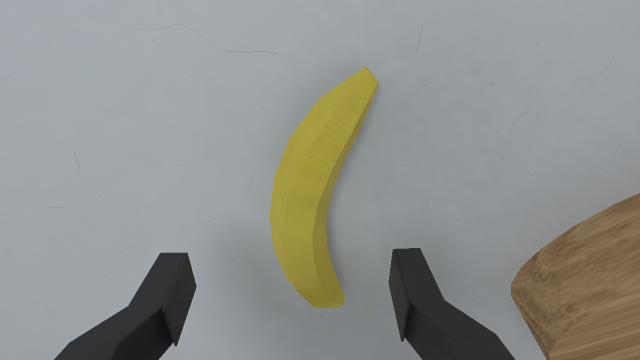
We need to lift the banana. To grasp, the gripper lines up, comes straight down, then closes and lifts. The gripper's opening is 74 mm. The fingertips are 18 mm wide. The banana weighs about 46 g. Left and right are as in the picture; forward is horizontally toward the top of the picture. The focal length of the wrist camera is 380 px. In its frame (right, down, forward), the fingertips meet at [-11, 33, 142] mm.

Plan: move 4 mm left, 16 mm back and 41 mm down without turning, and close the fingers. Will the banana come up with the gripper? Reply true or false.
true
